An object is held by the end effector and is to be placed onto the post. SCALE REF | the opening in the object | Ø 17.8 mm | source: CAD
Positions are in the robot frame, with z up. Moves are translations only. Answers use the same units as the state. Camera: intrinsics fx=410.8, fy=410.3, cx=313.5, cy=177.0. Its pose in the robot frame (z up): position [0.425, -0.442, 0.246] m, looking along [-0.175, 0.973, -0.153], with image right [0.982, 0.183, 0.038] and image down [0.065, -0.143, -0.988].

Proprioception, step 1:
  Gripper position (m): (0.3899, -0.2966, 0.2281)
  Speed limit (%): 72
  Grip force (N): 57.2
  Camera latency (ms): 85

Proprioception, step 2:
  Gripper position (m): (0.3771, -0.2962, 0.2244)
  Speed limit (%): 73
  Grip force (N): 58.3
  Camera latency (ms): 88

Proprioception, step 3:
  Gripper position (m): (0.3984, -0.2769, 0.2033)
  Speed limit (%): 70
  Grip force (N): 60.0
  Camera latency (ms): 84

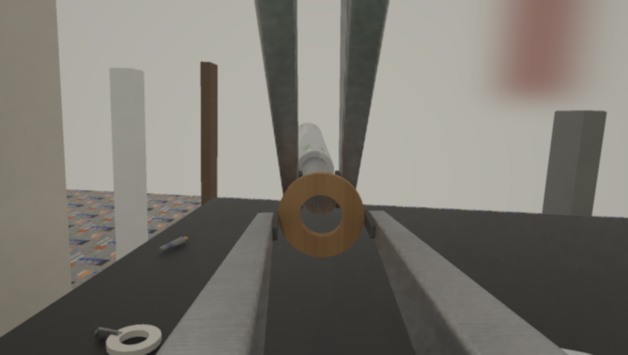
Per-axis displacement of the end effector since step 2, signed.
(0.0213, 0.0193, -0.0211)
